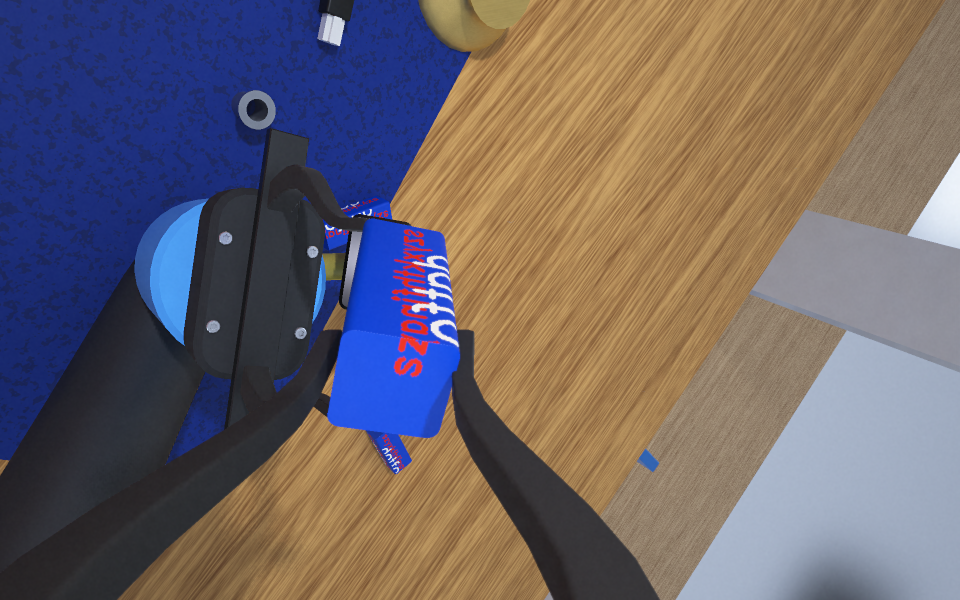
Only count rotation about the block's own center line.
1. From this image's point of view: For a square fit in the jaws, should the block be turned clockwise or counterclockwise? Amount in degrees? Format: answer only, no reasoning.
14° counterclockwise
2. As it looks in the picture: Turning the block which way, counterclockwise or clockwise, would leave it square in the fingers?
counterclockwise
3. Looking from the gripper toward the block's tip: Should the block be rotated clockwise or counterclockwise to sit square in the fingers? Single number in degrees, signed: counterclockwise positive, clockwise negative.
14
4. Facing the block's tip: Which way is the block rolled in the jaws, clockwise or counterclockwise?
counterclockwise
